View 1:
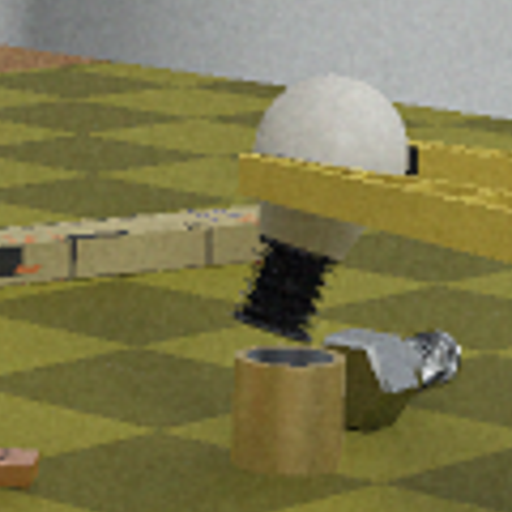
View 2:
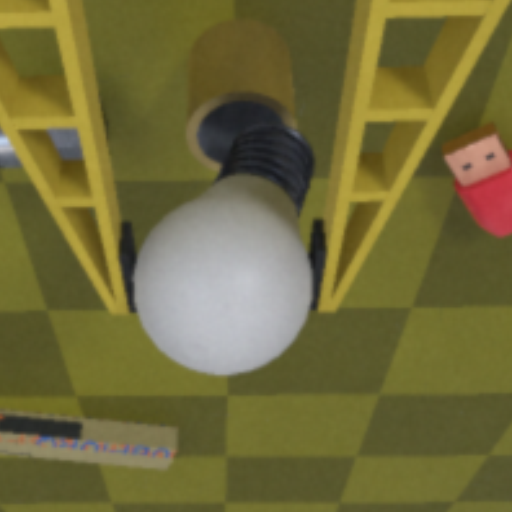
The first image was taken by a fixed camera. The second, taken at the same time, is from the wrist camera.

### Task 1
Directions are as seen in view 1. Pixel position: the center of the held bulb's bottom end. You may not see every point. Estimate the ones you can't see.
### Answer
(271, 331)
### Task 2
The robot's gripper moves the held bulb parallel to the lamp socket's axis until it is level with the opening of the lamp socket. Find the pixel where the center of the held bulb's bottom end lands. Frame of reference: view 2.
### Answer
(272, 135)
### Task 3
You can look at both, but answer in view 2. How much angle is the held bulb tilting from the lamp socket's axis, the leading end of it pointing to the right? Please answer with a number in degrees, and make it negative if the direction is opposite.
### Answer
16
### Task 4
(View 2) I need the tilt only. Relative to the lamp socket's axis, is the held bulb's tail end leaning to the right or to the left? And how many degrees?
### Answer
16° left
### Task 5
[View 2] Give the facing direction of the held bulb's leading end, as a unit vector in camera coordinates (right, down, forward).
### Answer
[0.29, -0.75, 0.60]
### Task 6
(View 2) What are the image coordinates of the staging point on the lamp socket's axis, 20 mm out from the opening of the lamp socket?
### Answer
(243, 213)
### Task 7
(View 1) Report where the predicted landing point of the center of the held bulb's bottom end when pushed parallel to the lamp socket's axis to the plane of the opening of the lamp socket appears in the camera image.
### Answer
(270, 360)
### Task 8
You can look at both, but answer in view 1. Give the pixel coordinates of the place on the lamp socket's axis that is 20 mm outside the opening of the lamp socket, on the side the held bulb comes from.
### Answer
(295, 254)
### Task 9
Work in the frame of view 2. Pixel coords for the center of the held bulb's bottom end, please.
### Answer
(273, 157)
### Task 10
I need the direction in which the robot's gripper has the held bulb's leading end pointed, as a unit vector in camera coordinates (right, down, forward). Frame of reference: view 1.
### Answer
[-0.32, 0.94, 0.13]
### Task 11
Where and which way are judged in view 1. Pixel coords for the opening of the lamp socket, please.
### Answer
(290, 356)
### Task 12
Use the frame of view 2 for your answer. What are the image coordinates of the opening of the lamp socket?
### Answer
(241, 135)
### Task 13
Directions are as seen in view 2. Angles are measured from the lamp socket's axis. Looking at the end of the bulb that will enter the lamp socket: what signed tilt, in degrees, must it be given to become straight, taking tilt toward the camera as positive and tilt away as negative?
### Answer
9°
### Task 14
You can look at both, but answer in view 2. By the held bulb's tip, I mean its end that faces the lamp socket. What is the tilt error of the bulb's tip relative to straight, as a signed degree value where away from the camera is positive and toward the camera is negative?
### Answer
+9°
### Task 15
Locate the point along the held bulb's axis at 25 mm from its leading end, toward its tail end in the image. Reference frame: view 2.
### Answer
(239, 243)
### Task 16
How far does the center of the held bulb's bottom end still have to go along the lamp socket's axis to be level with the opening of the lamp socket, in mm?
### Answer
5.8 mm
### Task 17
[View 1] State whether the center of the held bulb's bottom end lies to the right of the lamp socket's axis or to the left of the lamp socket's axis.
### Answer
Left
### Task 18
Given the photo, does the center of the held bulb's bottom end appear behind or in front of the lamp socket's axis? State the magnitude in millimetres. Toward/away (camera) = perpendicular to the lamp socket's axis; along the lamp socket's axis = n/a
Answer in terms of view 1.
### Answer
4.6 mm in front
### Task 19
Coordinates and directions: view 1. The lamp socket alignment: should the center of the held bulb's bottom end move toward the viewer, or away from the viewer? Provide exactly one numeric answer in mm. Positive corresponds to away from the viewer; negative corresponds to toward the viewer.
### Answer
4.6
